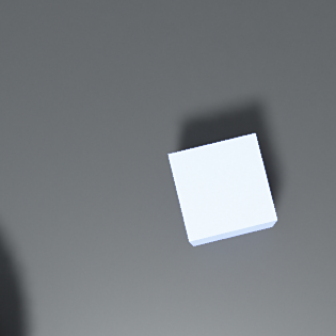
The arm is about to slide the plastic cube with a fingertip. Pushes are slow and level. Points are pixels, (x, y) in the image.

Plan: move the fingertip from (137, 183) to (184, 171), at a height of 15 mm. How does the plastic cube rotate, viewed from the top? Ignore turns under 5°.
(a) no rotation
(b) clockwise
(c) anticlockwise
b
